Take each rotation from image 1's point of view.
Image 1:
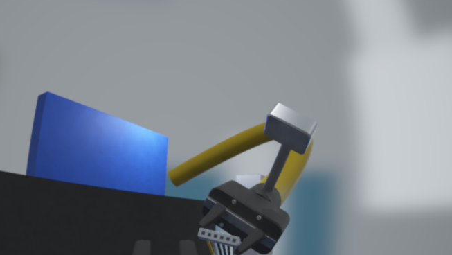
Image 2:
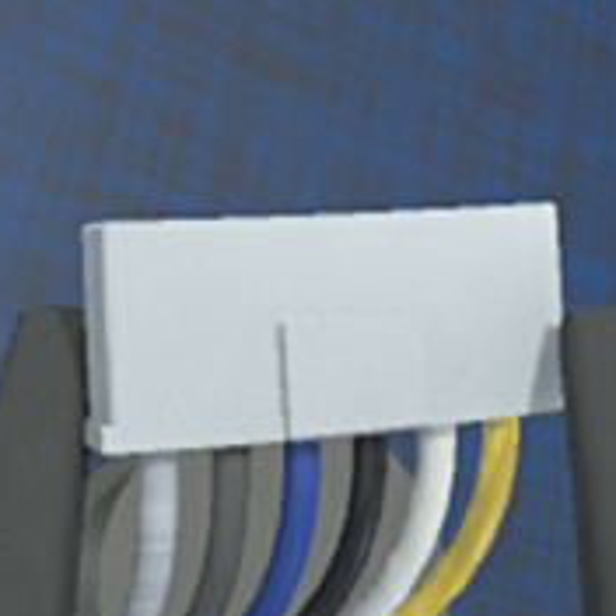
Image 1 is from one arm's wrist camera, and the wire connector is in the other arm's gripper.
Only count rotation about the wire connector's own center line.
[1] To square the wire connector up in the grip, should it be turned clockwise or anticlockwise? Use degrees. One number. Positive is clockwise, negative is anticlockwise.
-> 21
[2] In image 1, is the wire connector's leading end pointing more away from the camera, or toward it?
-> toward
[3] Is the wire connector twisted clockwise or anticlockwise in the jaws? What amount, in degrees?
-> anticlockwise, 21°
